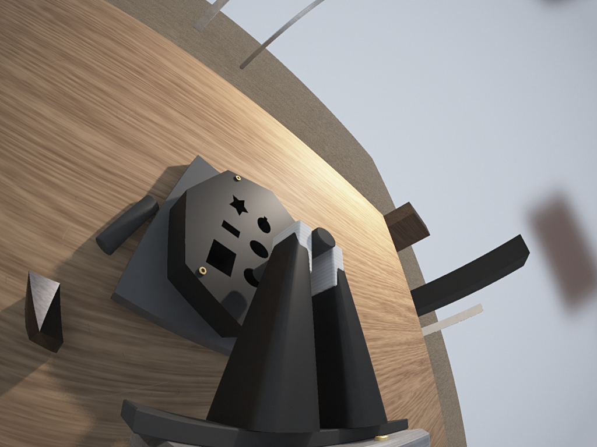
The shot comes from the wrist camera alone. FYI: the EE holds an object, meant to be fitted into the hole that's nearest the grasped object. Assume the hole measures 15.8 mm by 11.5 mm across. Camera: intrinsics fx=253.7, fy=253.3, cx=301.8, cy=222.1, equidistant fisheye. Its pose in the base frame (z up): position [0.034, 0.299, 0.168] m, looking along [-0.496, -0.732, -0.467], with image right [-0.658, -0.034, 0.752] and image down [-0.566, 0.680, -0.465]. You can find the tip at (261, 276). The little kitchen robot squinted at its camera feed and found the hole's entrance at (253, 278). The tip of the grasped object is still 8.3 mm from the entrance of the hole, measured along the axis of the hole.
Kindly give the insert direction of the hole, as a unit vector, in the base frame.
[0.00, 0.00, -1.00]

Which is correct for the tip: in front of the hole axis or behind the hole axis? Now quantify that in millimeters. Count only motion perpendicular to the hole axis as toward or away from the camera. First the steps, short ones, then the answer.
Tip at (261, 276), hole at (253, 278)
Gap along the axis ≈ 8.3 mm
Pushed straight in, it lands at (253, 281)
Its miss has a component of 2.1 px toward the viewer
Scale that way ≈ 1.09 px/mm
Offset = 2.1 / 1.09 = 1.9 mm
Final answer: 1.9 mm in front

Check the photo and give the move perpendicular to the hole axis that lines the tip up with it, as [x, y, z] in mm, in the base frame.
[-0.1, -2.4, 0.0]

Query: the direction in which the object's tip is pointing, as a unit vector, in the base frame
[-0.08, -0.03, -1.00]

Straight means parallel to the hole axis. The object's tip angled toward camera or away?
away

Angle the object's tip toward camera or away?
toward
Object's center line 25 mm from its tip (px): (289, 260)
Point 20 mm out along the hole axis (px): (275, 266)
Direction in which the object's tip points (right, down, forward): [-0.69, 0.49, 0.53]
